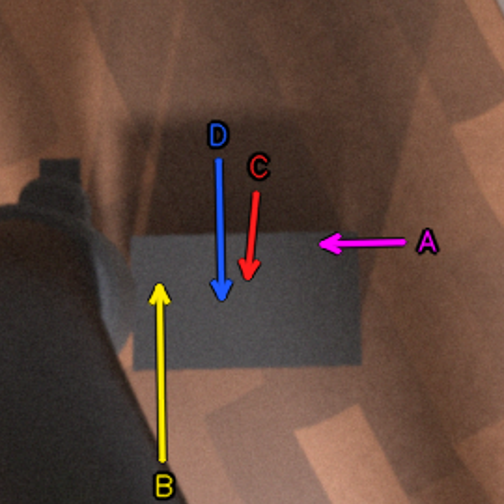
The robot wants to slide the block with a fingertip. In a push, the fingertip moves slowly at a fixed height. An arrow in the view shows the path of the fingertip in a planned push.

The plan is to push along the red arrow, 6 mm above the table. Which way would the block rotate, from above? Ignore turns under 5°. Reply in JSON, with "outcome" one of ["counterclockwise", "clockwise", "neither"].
{"outcome": "neither"}
